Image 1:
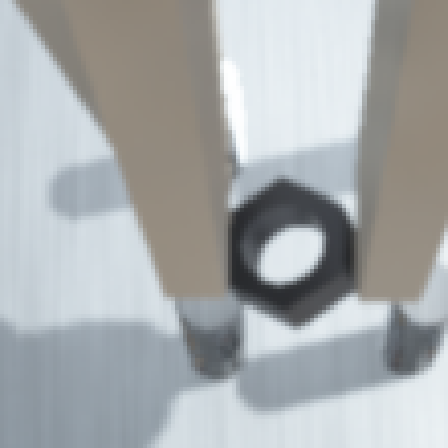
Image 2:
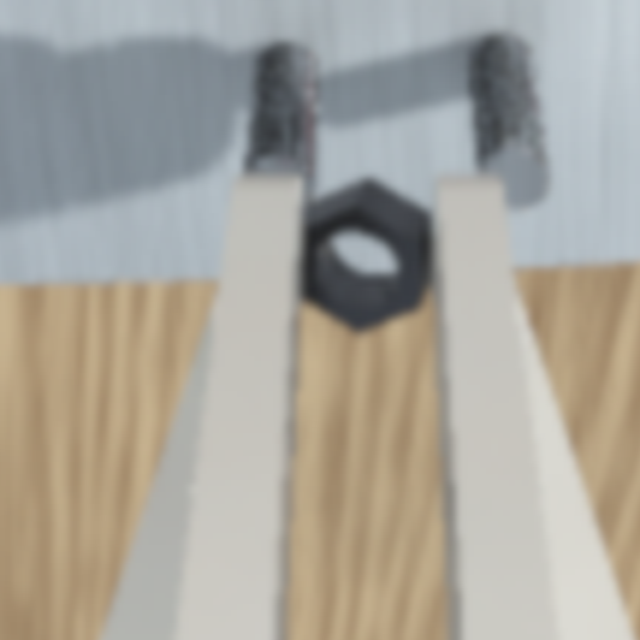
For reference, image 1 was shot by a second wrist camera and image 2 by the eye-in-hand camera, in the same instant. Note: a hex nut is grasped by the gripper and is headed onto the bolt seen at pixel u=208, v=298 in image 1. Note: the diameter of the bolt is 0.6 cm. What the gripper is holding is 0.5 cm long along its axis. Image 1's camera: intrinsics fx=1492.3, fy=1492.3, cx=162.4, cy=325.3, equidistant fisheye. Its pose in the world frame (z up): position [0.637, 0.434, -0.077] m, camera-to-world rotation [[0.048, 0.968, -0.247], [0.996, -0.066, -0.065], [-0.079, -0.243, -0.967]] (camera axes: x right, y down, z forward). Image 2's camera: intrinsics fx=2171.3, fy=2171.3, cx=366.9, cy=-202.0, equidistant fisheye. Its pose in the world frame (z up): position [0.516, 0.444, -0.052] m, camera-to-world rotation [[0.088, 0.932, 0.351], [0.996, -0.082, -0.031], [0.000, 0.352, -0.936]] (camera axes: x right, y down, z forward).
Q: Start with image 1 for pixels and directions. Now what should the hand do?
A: Tilt the hex nut's tail end 13° right and 4° toward the camera, pivoting on its leading end. Move the hex nut 7.5 mm left. Then slide it straight on.
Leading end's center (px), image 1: (297, 264)
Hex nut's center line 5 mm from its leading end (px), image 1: (282, 243)
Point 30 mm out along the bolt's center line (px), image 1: (186, 178)
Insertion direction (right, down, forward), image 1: [0.08, 0.24, 0.97]
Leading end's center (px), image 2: (372, 238)
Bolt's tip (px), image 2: (278, 191)
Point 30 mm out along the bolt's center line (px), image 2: (262, 419)
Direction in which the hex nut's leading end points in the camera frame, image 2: [0.23, -0.30, 0.93]
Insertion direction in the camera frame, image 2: [0.00, -0.35, 0.94]
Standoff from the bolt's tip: 8.1 mm
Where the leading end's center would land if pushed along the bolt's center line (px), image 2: (372, 183)
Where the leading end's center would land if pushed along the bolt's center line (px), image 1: (296, 291)
